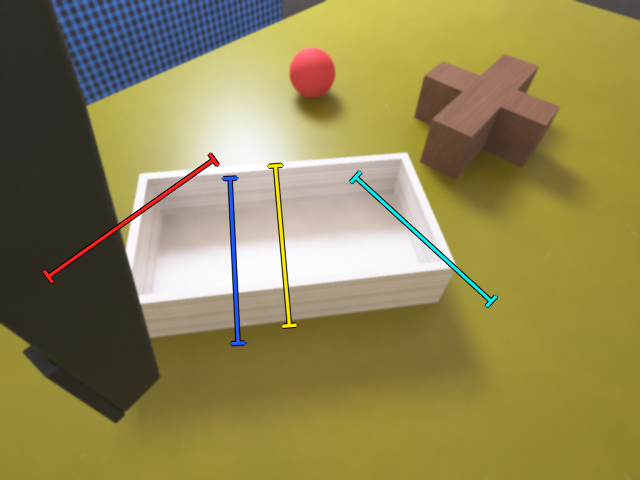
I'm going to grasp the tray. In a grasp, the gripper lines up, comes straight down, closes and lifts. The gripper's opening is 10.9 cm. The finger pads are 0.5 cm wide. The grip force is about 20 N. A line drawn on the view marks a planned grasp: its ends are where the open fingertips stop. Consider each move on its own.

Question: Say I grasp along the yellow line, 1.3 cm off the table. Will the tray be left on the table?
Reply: No

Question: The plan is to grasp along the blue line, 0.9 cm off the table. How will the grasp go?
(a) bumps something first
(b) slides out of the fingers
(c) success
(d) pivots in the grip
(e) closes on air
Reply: c
